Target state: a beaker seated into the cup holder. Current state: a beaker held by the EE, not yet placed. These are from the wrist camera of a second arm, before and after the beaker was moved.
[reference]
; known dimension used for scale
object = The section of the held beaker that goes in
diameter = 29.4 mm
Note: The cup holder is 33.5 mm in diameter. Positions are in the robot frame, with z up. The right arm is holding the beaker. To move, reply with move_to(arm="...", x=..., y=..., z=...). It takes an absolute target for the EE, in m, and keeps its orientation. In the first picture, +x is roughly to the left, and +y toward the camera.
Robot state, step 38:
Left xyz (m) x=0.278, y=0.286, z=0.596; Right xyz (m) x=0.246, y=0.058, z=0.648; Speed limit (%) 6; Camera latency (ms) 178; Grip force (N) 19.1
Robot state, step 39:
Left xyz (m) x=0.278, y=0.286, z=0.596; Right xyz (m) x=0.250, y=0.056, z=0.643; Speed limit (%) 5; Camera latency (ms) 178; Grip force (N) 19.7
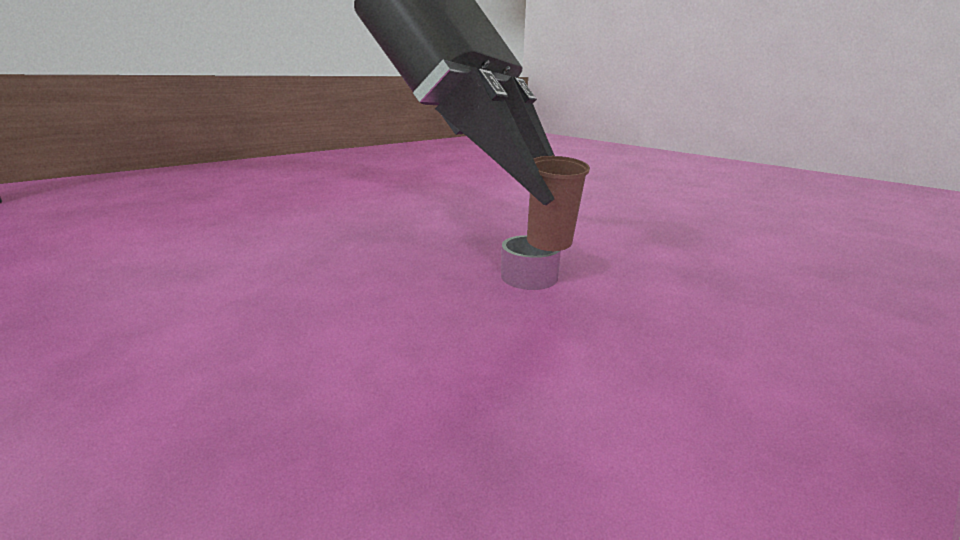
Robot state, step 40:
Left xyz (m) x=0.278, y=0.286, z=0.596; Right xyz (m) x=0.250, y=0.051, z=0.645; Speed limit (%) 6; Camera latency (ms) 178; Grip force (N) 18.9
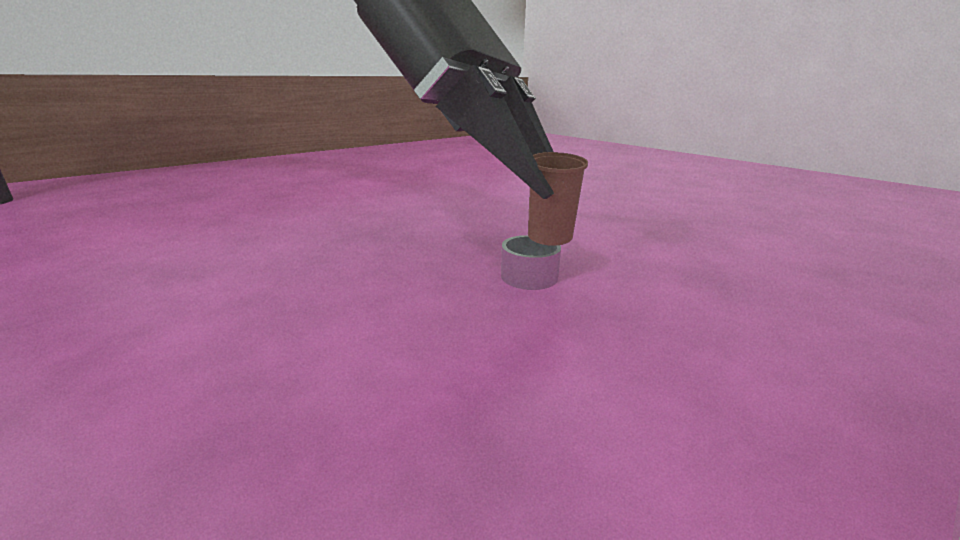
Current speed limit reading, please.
6%
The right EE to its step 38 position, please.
move_to(arm="right", x=0.246, y=0.058, z=0.648)
